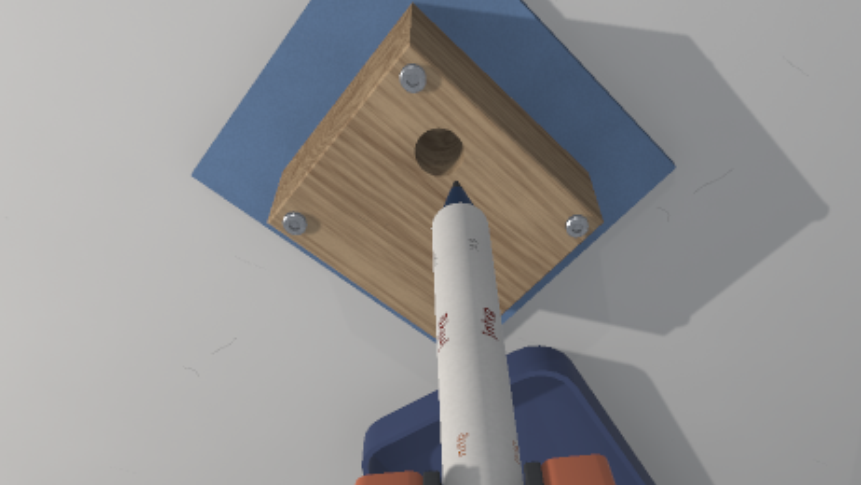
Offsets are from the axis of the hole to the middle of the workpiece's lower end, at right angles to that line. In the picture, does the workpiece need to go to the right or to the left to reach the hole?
It needs to go to the left.
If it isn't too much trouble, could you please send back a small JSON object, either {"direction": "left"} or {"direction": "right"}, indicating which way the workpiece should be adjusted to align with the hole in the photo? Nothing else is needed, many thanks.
{"direction": "left"}
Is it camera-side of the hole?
Yes.
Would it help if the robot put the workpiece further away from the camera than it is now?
Yes
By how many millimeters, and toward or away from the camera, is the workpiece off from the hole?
4.9 mm toward the camera.
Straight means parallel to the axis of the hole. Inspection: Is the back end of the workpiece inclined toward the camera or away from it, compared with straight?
The back end is inclined 2° away from the camera.
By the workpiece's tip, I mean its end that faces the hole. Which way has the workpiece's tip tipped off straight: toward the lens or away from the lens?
Toward the lens, by 2°.
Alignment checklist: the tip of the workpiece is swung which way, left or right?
left
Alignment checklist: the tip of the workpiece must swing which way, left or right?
right
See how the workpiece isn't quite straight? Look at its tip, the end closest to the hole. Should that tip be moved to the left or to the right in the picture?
Right
